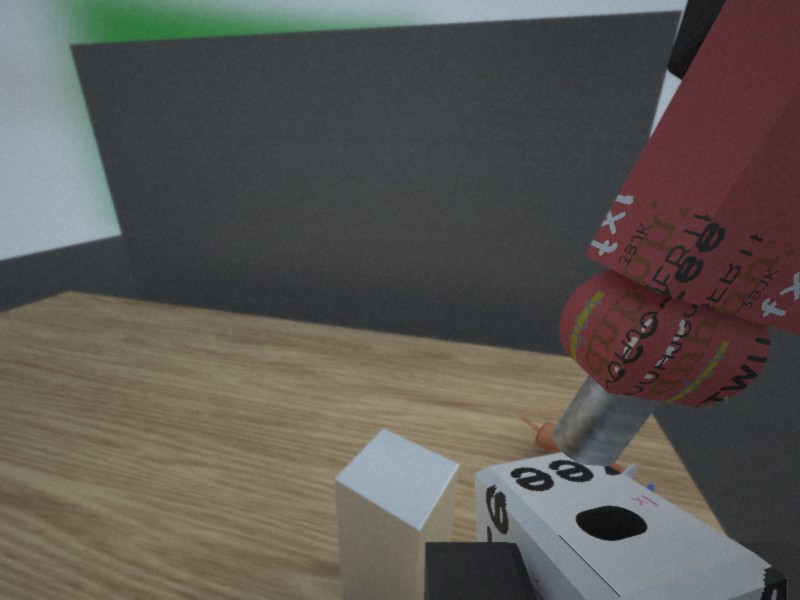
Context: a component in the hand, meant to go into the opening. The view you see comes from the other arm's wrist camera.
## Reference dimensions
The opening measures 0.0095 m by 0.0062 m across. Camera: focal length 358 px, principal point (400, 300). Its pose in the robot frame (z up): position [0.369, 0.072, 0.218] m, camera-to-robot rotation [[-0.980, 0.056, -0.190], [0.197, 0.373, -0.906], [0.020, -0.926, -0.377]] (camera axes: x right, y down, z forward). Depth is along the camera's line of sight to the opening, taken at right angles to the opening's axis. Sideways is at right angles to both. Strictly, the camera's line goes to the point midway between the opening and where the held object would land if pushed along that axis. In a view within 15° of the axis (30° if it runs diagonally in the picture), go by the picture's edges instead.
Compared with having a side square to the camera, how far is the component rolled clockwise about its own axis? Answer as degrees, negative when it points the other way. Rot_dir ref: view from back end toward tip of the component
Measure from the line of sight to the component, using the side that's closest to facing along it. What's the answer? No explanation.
+35

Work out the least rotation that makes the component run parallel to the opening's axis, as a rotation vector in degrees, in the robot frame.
[23, 16, 6]

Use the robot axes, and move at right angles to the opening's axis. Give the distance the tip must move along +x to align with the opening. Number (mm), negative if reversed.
-3

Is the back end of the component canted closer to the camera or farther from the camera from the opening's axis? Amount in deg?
Closer, 8°

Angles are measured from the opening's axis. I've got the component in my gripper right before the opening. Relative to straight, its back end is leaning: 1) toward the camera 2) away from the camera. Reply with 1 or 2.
1

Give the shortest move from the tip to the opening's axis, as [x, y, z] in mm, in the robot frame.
[-3.5, 1.0, 0.3]
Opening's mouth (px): (610, 522)
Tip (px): (581, 448)
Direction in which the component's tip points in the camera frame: [-0.31, 0.87, 0.37]
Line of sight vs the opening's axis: 58°
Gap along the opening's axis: 10 mm
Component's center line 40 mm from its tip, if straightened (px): (576, 151)
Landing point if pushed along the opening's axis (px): (583, 521)
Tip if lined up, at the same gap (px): (609, 448)
